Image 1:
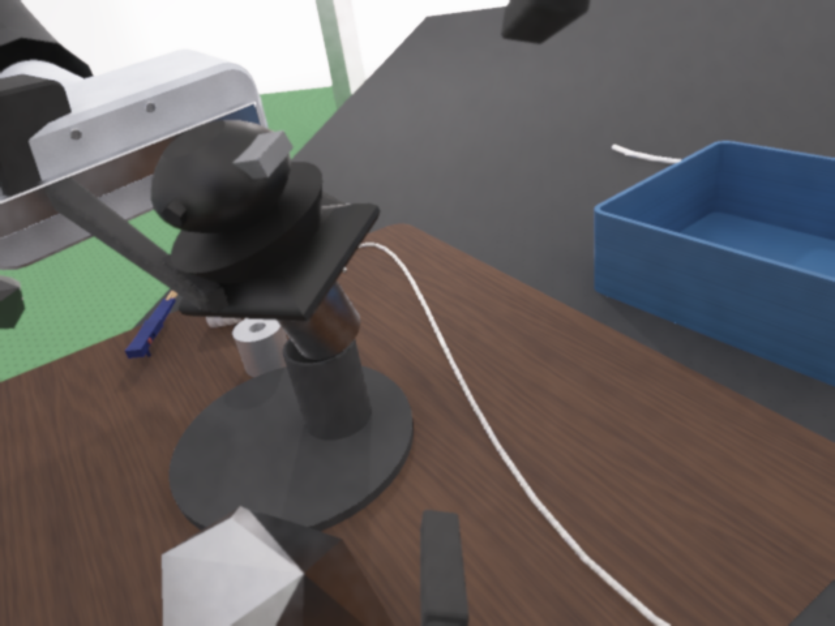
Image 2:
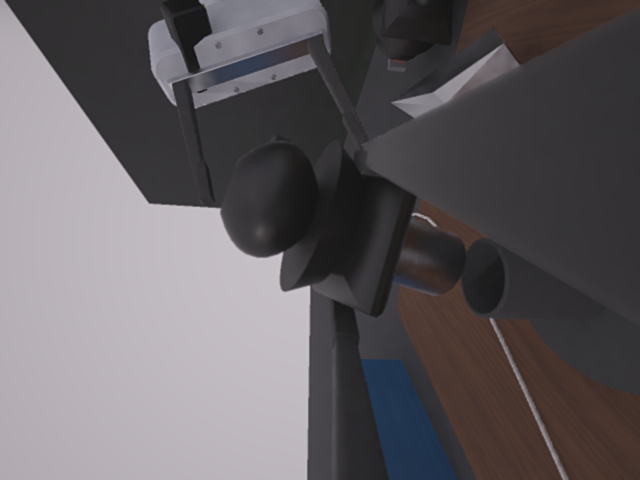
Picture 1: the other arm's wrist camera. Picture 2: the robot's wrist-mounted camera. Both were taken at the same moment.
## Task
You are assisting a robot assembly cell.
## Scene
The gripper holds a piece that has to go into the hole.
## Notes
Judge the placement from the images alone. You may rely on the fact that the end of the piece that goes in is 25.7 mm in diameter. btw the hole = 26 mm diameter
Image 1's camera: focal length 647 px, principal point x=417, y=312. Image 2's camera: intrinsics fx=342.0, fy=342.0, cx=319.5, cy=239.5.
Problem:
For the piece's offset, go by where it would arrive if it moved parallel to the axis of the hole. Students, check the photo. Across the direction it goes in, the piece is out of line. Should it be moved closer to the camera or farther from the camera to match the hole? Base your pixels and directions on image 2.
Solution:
Closer

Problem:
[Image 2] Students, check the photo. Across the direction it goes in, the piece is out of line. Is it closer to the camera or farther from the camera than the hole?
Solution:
Farther
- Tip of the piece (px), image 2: x=443, y=264
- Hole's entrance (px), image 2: x=481, y=277
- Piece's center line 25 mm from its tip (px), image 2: x=388, y=245
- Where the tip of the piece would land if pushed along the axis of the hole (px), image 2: x=464, y=265

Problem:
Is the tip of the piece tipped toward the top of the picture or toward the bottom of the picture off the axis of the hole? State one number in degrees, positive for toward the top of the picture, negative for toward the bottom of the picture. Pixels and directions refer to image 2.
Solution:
-15

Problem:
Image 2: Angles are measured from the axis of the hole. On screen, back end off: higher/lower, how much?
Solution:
Higher, 15°
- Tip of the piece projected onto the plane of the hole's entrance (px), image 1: x=335, y=353
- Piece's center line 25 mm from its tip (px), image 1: x=297, y=287

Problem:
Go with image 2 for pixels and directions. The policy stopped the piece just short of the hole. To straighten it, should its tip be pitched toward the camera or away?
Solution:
Its tip should be pitched toward the camera.

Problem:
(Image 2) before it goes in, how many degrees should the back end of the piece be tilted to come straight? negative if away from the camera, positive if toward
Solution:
-9°
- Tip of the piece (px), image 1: x=331, y=334
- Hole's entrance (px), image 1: x=318, y=343
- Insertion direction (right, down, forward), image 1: [0.14, 0.84, 0.53]
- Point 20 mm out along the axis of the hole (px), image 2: x=428, y=275

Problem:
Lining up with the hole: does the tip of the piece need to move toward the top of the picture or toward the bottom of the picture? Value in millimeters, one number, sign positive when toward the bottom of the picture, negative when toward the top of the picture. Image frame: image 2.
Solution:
4

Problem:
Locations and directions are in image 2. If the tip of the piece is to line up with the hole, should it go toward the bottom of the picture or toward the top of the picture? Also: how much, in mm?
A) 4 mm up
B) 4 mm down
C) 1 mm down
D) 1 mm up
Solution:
B
